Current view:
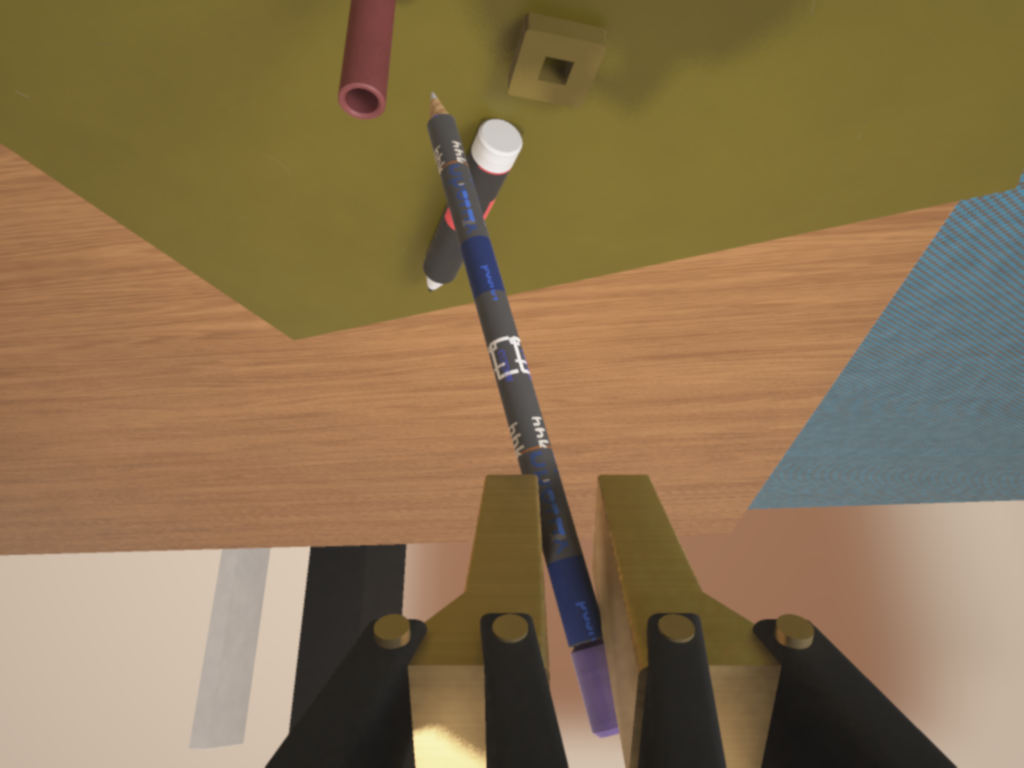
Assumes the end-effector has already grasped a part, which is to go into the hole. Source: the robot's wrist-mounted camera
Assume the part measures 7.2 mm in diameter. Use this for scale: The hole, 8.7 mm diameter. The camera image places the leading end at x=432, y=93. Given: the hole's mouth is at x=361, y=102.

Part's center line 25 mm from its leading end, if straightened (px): x=427, y=171

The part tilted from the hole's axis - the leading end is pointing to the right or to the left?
Left

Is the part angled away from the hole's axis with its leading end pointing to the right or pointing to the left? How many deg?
14.2° left
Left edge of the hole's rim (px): x=344, y=100
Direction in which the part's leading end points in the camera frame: [-0.25, -0.89, 0.39]

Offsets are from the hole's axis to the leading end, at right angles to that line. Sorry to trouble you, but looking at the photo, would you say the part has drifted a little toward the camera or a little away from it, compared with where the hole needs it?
toward
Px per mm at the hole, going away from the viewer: 2.9
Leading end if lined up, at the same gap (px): x=360, y=113
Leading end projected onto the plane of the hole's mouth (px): x=433, y=82
